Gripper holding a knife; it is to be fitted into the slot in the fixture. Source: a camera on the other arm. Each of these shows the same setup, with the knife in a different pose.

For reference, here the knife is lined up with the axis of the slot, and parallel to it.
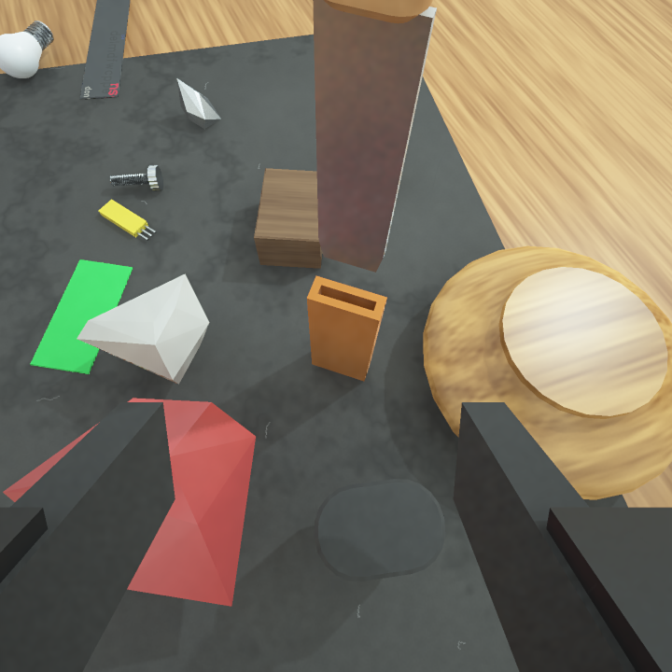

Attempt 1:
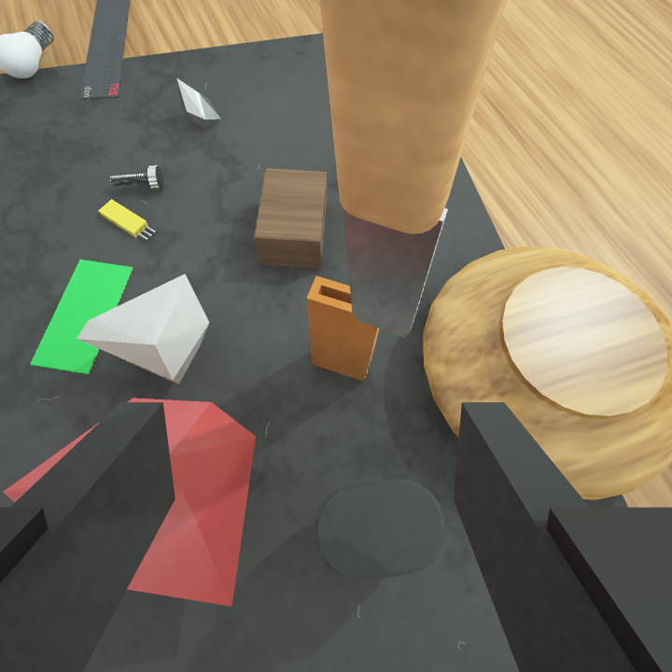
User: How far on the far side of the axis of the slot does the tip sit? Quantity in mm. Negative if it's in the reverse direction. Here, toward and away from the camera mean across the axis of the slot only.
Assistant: -8.6

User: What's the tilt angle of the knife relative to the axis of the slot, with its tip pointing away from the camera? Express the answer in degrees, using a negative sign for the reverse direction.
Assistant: 8

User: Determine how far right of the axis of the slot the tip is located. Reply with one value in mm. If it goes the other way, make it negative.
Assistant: 11.6
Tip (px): (381, 327)
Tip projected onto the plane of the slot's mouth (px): (380, 328)
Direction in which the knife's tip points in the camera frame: [0.06, 0.30, 0.95]

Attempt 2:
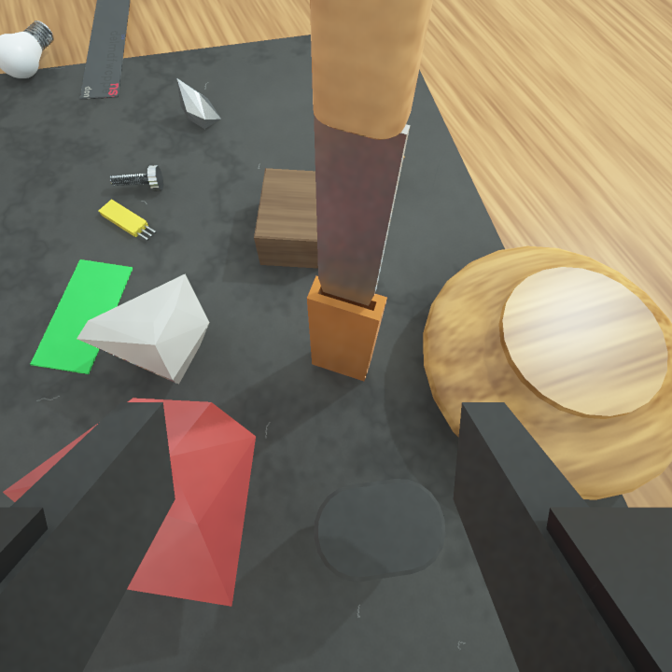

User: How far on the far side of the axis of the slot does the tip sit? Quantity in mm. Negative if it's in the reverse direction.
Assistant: 0.1

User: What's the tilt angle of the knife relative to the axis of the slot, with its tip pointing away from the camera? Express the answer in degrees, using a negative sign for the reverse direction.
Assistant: 0

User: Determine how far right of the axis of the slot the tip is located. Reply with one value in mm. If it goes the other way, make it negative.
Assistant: -0.3
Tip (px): (346, 297)
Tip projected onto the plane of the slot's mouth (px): (346, 297)
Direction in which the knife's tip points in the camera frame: [-0.02, 0.42, 0.91]
